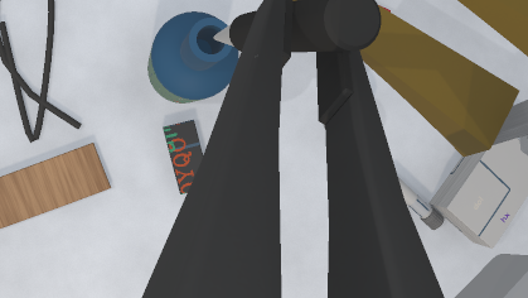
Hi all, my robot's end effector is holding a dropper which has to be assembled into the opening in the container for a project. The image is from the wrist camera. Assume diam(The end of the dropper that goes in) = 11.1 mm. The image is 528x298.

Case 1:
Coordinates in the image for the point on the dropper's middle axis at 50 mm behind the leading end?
(251, 32)
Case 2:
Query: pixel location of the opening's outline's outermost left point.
(196, 39)
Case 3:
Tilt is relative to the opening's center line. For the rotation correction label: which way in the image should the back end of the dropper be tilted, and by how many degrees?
Left, 5°
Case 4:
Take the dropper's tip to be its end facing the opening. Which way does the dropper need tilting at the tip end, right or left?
Right
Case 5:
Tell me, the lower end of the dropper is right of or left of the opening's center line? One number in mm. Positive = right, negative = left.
+0.5
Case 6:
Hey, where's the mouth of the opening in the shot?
(211, 39)
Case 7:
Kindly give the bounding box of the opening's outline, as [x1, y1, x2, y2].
[196, 25, 225, 54]
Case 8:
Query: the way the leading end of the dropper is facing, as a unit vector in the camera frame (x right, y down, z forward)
[-0.37, 0.05, 0.93]
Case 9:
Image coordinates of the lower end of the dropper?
(216, 37)
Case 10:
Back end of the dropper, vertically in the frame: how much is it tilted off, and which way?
6°, down
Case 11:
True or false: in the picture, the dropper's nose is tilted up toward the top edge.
True
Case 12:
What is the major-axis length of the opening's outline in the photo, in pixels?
29 px
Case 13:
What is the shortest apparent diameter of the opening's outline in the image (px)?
29 px
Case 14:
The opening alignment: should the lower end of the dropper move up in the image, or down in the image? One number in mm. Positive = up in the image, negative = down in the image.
+0.7
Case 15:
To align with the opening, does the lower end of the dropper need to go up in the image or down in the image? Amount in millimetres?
Up, 0.7 mm
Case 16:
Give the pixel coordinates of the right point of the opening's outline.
(225, 40)
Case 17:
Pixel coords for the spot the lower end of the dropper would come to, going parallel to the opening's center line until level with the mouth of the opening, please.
(212, 41)
